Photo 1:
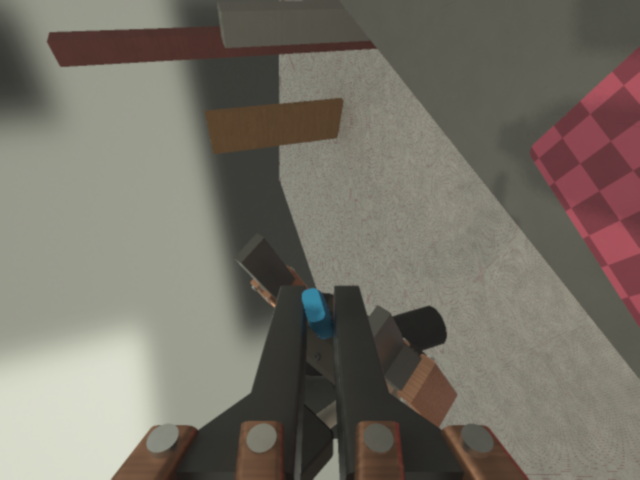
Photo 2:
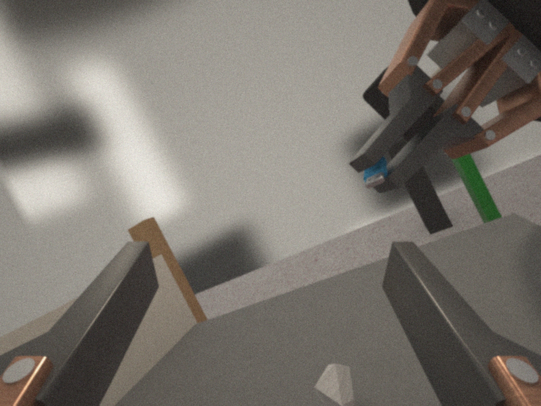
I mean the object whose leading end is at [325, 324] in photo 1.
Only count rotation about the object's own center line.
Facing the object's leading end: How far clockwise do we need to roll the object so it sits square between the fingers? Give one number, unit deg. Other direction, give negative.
-16
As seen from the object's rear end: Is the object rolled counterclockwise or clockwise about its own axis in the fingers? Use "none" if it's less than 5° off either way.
Counterclockwise
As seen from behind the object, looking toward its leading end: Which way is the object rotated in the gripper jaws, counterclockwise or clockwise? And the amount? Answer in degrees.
Counterclockwise, 16°
